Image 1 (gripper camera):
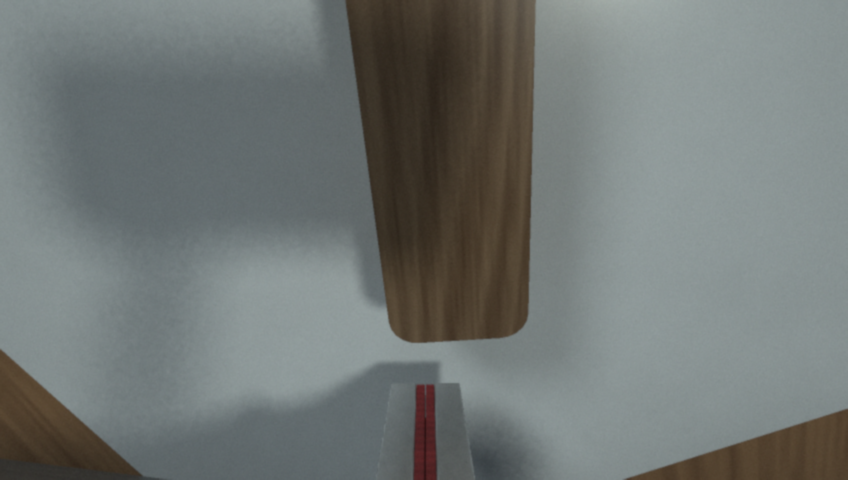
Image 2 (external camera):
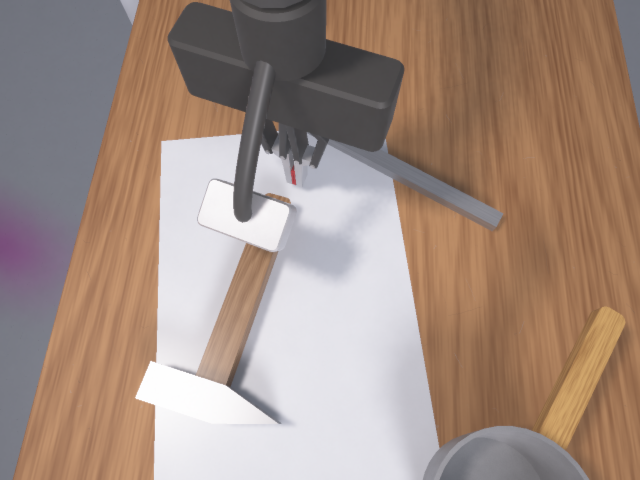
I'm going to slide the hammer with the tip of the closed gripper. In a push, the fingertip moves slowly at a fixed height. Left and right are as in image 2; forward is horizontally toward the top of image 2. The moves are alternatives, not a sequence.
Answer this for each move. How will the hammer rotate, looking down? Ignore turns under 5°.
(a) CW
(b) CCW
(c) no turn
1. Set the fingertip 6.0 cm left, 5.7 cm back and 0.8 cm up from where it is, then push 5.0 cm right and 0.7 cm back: a
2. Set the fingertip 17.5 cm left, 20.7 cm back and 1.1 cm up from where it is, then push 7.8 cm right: c
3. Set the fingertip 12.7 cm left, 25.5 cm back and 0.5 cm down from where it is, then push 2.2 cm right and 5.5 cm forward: a
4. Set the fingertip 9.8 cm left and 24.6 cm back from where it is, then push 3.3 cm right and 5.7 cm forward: c
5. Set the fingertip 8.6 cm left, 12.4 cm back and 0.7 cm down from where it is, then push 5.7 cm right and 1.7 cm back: a
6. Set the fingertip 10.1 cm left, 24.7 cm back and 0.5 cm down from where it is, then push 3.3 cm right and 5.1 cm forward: c
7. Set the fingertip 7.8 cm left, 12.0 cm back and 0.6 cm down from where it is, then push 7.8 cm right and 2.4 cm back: a
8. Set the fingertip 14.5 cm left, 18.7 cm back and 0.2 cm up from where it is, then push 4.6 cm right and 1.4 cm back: c
